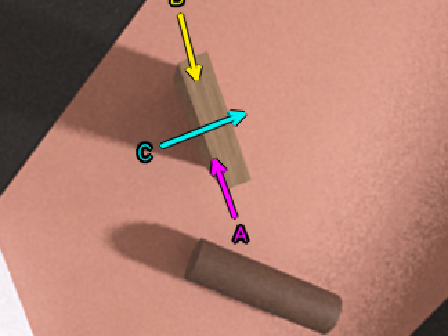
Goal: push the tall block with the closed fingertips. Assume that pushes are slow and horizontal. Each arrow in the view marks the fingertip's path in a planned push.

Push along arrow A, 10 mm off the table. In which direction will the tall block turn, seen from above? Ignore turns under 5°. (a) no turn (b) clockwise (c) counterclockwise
a
